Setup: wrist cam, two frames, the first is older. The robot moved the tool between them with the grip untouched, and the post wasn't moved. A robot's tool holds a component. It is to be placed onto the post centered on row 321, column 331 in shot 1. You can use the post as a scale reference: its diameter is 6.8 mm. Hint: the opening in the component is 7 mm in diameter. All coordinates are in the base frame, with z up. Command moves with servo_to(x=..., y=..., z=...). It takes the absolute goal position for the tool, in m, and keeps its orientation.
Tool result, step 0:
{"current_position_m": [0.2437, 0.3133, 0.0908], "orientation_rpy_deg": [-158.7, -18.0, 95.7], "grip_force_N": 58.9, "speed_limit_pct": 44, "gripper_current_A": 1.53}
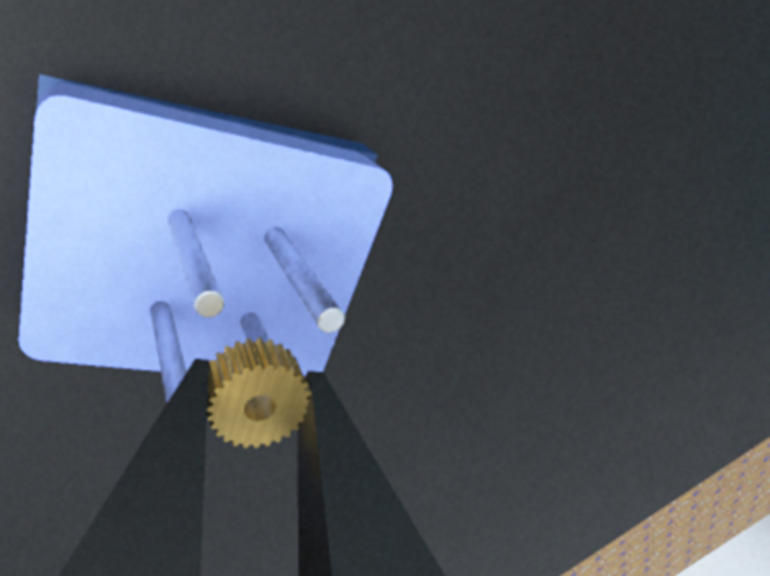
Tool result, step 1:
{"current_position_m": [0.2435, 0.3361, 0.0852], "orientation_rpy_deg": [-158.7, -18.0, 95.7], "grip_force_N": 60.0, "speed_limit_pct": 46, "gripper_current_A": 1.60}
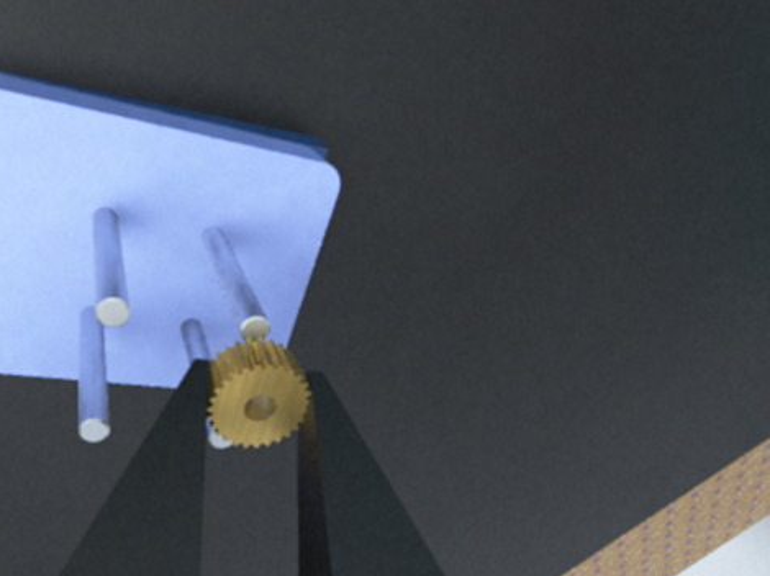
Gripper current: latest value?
1.60 A
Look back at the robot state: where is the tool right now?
[0.2435, 0.3361, 0.0852]
